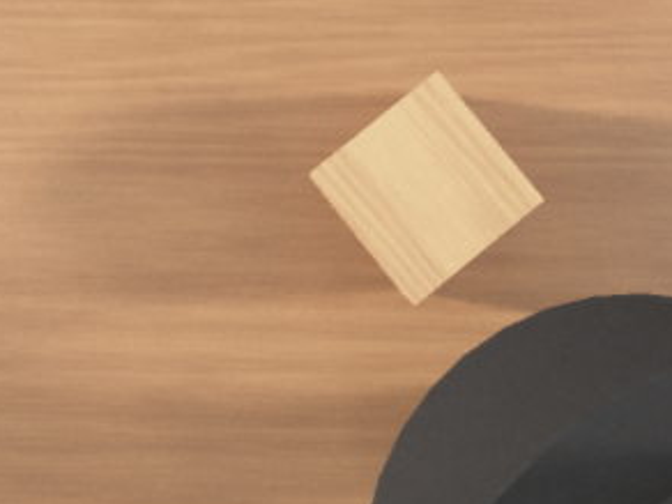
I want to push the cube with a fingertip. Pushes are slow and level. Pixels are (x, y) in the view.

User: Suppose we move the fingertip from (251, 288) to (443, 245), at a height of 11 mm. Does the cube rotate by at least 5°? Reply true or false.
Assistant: true
